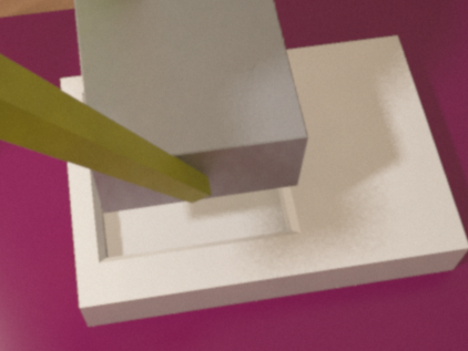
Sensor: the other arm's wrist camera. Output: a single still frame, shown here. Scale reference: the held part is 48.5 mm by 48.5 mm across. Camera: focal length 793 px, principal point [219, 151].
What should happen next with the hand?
It's lined up and straight, so slide it straight in.
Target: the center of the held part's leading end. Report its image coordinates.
[187, 117]
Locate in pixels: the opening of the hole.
[186, 159]
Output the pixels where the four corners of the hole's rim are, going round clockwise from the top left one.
[89, 96], [257, 74], [292, 227], [105, 255]
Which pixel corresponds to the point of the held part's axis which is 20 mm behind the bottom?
[185, 74]
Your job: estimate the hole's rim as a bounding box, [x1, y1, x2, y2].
[89, 74, 292, 255]
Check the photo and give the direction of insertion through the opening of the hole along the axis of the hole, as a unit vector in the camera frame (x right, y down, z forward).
[-0.01, 0.48, 0.88]
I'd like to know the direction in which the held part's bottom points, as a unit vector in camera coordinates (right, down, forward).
[-0.01, 0.48, 0.88]
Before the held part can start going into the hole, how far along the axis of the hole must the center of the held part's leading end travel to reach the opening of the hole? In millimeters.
24.0 mm
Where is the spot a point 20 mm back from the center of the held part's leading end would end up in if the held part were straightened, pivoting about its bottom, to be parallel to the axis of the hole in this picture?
[185, 74]
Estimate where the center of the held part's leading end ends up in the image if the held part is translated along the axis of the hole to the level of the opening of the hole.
[189, 160]
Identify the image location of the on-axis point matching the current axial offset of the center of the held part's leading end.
[184, 115]
